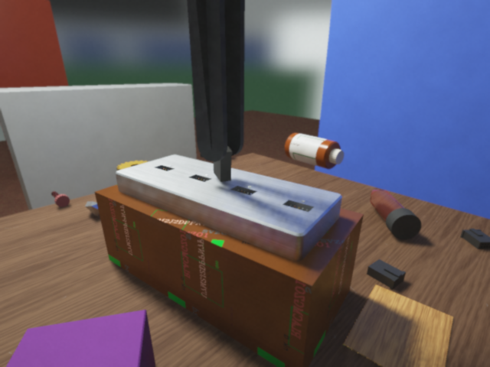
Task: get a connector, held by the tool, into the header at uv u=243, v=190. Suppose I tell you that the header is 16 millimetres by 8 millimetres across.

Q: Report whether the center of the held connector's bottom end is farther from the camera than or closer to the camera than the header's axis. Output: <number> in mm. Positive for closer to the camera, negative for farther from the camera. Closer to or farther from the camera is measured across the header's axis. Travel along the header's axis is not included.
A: -19.4
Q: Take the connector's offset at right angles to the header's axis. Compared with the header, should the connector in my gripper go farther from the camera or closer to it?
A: It should go closer to the camera.
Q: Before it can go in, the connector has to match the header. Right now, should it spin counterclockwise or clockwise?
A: counterclockwise
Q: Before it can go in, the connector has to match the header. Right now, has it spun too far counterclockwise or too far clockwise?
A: clockwise
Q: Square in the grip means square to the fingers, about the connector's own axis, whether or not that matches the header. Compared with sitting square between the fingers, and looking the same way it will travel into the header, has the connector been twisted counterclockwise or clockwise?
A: clockwise
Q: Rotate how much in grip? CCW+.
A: +30.9°
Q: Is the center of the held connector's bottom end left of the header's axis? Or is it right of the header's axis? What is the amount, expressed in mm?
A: left, 14.1 mm
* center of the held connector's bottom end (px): (222, 176)
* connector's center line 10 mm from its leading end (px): (222, 163)
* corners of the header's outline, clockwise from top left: (229, 189), (237, 185), (257, 191), (250, 195)
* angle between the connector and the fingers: 5.7°
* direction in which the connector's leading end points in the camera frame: [-0.04, 0.88, 0.47]
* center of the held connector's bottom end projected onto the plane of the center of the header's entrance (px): (222, 179)
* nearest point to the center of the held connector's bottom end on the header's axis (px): (243, 187)
